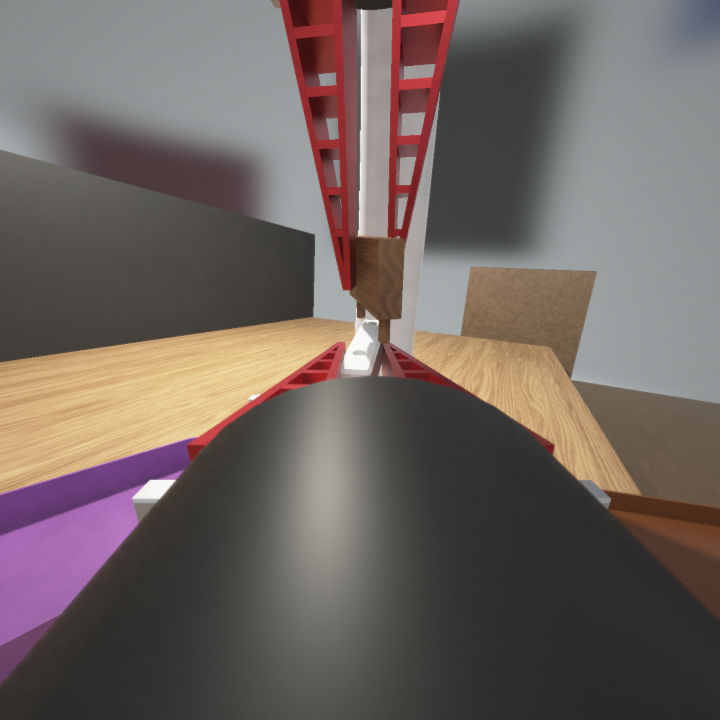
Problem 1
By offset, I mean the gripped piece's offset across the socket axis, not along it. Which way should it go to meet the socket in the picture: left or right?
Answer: Left
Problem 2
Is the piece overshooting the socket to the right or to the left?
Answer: right
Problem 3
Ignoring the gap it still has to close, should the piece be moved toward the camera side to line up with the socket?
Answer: Yes
